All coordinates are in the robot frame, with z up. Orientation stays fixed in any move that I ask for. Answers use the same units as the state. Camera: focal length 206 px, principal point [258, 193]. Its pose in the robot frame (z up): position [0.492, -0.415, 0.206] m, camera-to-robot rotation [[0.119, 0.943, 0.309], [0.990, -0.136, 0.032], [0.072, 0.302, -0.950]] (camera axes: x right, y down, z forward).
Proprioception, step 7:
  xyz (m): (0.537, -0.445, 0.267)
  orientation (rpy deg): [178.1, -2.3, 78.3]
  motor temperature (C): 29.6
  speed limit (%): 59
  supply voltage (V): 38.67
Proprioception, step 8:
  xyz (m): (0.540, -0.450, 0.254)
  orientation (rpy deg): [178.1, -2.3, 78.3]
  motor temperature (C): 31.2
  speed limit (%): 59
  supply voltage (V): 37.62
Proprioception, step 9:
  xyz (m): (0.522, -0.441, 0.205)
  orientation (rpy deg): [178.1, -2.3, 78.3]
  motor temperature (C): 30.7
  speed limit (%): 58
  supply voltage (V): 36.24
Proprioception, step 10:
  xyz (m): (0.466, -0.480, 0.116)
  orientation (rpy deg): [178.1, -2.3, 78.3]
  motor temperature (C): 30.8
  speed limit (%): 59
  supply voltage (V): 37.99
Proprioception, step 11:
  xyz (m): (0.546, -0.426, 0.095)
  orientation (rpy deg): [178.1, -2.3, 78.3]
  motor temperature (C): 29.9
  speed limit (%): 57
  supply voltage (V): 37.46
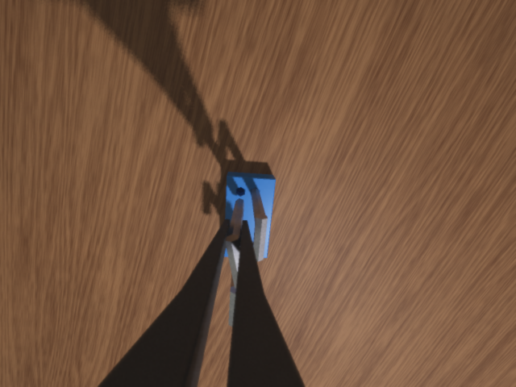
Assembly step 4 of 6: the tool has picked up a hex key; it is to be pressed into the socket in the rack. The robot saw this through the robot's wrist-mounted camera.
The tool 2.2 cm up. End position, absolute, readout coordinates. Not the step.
(0.546, -0.426, 0.117)
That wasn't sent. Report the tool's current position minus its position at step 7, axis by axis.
(0.009, 0.019, -0.172)
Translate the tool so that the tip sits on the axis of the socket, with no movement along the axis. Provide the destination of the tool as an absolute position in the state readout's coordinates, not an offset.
(0.540, -0.425, 0.095)
